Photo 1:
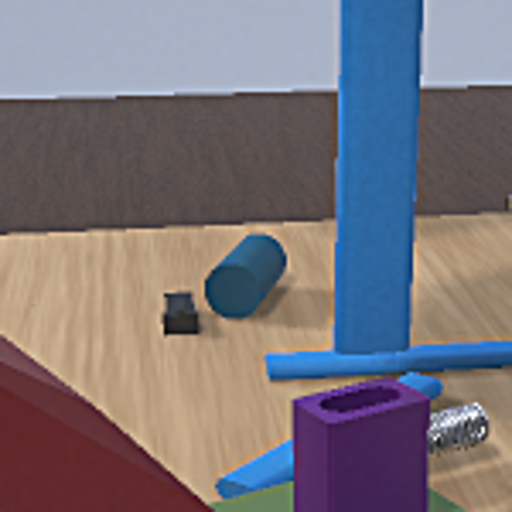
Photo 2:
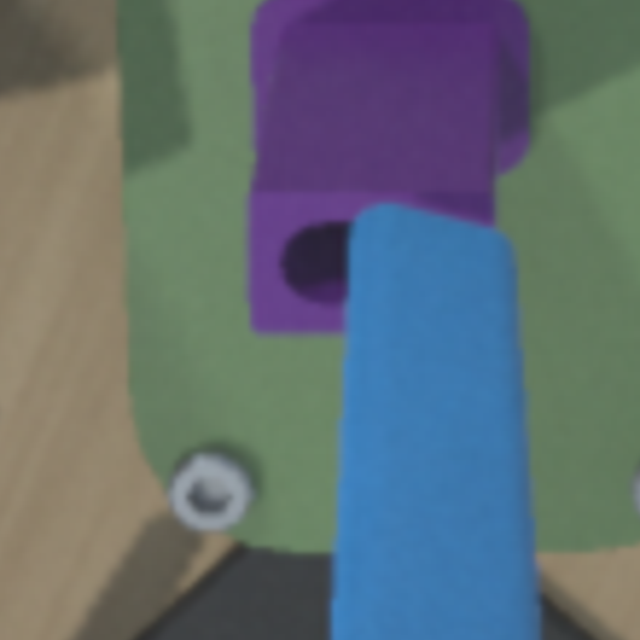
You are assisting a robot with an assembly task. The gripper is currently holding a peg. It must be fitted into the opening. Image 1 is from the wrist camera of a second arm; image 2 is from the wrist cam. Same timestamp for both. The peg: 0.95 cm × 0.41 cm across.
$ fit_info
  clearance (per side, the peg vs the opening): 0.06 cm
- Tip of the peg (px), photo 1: [371, 348]
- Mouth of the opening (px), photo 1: [360, 399]
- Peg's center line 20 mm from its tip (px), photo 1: [376, 185]
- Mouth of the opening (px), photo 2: [371, 263]
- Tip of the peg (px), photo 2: [433, 248]
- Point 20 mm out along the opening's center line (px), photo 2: [352, 447]
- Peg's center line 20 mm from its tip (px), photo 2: [435, 435]
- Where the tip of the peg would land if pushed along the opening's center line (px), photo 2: [435, 211]
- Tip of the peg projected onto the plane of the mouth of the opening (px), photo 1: [371, 384]

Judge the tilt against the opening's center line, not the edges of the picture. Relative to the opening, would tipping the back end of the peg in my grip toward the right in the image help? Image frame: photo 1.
No

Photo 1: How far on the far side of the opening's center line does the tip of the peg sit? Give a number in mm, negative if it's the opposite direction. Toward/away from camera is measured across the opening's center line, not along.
4.9

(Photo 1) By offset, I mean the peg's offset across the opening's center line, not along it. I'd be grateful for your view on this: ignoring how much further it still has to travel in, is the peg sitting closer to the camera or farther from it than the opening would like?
farther

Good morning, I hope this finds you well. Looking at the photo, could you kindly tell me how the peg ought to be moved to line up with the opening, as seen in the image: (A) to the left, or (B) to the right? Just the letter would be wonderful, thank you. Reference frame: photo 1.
A

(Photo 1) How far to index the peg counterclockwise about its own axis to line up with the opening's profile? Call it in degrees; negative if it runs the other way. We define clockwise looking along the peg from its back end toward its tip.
16

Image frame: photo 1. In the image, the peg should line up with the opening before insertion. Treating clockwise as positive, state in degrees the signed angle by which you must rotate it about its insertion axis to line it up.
-16°

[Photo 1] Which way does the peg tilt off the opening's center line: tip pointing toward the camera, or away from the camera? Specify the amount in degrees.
1° toward

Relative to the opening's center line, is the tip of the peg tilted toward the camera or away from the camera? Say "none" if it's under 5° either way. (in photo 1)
none
